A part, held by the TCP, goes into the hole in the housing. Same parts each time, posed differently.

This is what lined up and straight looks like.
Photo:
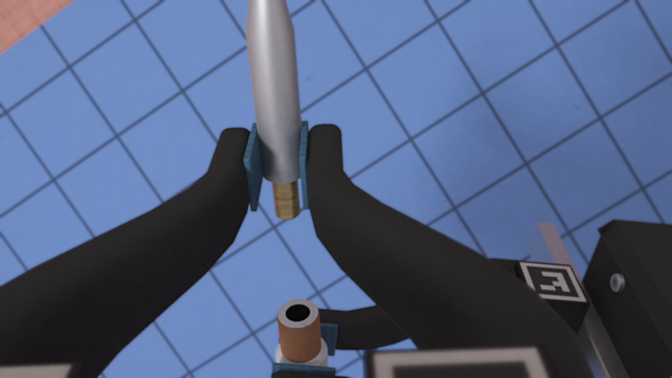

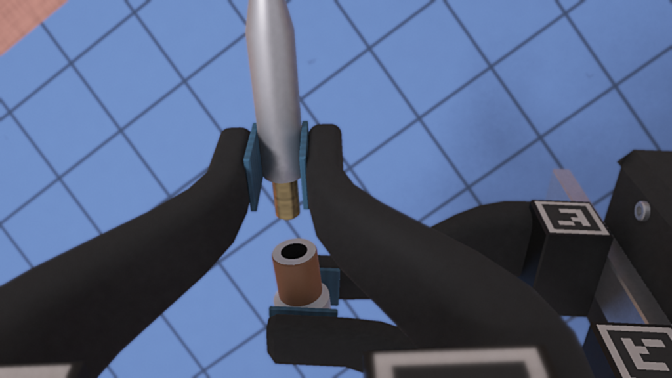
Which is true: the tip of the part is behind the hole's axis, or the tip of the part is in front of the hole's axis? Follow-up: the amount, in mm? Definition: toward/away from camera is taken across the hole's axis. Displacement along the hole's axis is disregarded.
0 mm

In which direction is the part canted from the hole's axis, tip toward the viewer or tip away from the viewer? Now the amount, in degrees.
Away, 2.1°
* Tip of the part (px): (288, 215)
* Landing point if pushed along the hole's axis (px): (293, 251)

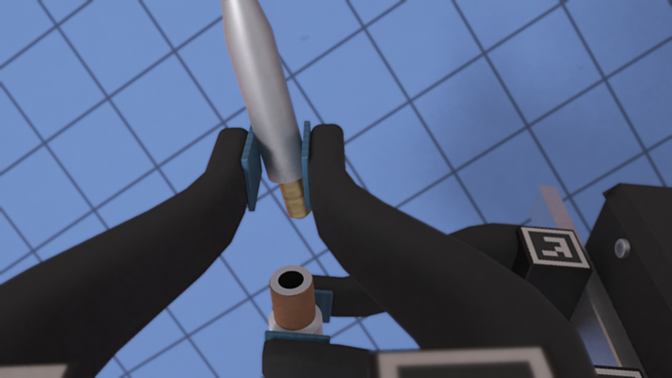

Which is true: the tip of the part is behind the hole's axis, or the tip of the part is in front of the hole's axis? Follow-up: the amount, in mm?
0 mm

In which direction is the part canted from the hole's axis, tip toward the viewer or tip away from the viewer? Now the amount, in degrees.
Toward, 4.1°
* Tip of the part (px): (300, 213)
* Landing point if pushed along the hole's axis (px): (306, 276)

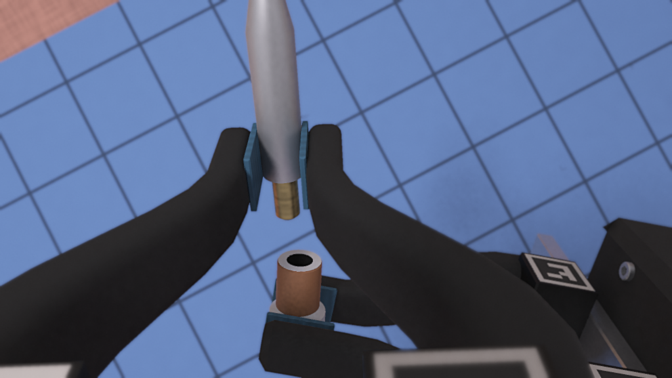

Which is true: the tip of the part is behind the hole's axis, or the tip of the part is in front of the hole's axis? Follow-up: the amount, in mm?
In front, 2 mm

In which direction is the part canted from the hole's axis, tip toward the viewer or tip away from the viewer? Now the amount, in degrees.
Away, 9.3°
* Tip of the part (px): (288, 215)
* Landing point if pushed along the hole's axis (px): (286, 264)

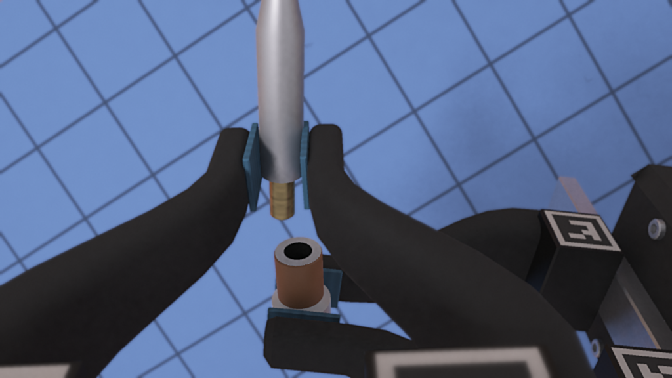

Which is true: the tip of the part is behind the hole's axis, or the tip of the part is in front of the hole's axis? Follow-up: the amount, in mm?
Behind, 6 mm
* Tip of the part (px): (282, 215)
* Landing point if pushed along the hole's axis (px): (283, 235)

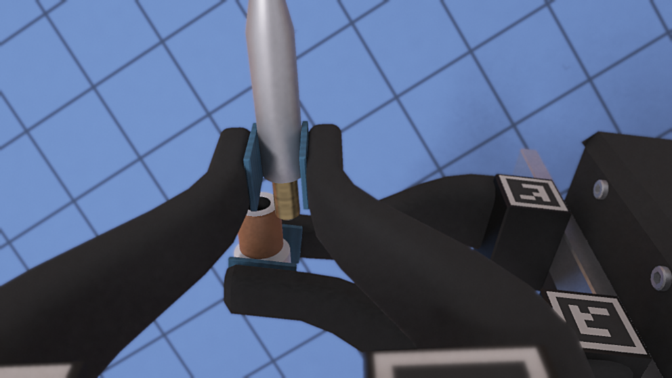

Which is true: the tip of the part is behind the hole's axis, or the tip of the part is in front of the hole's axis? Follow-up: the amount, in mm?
In front, 7 mm

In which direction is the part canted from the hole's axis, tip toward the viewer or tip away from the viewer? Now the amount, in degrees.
Toward, 0.2°
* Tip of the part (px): (288, 215)
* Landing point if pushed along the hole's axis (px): (288, 217)
